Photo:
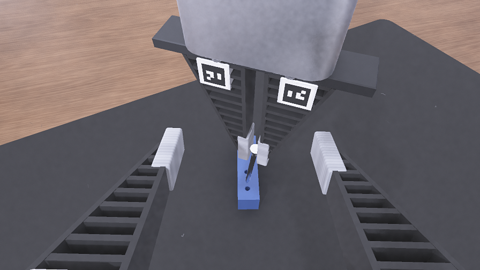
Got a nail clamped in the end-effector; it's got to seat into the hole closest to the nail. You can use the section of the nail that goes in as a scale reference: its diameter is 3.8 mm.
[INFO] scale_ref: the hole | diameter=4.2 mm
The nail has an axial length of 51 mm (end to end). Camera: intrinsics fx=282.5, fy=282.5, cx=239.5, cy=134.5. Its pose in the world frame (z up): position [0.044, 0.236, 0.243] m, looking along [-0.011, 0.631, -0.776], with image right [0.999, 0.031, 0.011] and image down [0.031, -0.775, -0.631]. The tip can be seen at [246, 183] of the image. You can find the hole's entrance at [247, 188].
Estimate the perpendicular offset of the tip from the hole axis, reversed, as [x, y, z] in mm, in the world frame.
[1.0, 1.0, 0.0]
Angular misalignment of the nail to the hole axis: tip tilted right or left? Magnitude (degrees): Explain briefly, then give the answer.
Tip at [246, 183]
50 mm back along its center line: [255, 149]
If it were straight, that would be at [248, 148]
The difference has a component of 7.0 px right
At about 1.4 px/mm, that's 7.0 / 1.4 = 5.0 mm
Its back end leans asin(5.0 / 50) = 6° that way, so its tip points left
So: left, 6°
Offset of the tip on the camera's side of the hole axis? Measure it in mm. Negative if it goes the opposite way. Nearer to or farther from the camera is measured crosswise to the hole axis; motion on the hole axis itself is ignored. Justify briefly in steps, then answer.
Tip at [246, 183], hole at [247, 188]
Gap along the axis ≈ 11.1 mm
Pushed straight in, it lands at [246, 189]
Its miss has a component of 1.0 px closer to the camera
Scale that way ≈ 1.01 px/mm
Offset = 1.0 / 1.01 = 1.0 mm
So: 1.0
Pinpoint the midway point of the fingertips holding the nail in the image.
[254, 154]
